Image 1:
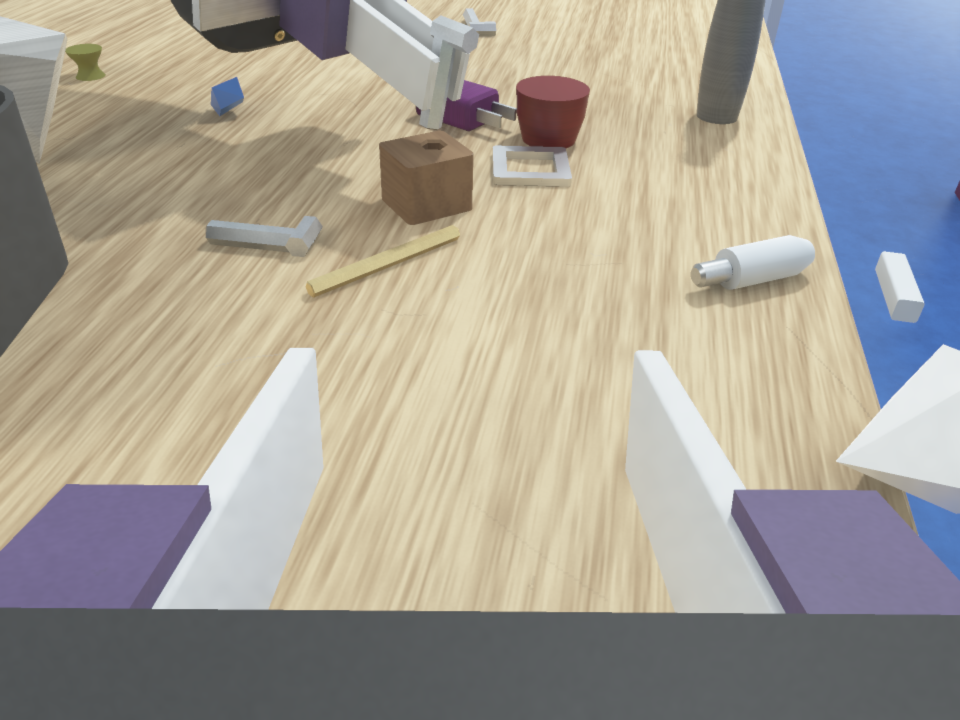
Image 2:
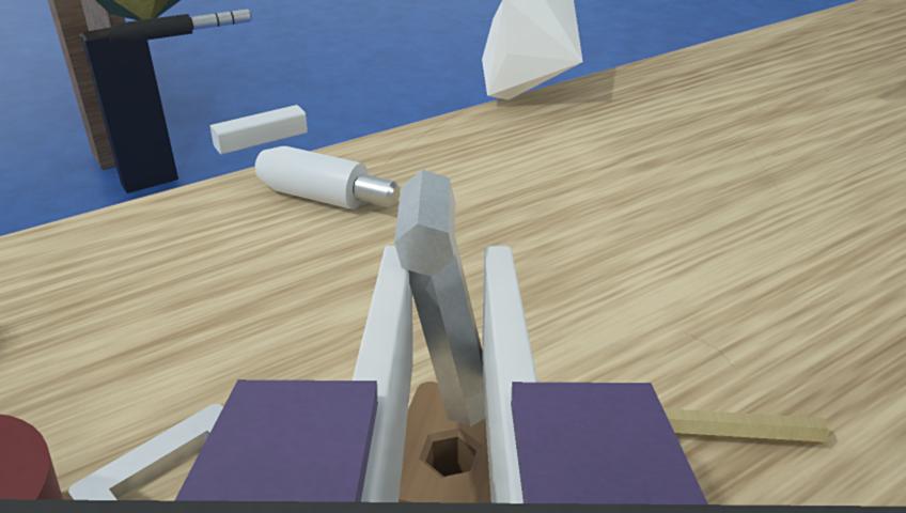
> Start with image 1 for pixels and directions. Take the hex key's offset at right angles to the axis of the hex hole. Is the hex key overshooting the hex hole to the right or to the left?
left
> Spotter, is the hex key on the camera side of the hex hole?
Yes
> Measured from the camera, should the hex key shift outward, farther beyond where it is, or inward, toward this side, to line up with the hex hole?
Outward
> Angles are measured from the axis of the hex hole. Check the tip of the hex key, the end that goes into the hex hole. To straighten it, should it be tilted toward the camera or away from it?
Away from it
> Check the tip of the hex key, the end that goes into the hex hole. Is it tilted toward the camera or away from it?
Toward the camera
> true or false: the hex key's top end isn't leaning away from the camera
false
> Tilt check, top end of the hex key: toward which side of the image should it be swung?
Left
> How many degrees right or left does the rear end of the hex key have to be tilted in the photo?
10.7° left.
